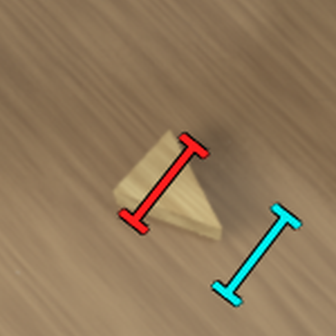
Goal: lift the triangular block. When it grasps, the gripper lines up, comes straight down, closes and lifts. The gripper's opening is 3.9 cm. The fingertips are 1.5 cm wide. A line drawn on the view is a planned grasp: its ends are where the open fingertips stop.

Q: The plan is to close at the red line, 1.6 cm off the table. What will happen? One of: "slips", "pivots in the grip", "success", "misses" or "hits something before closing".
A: success
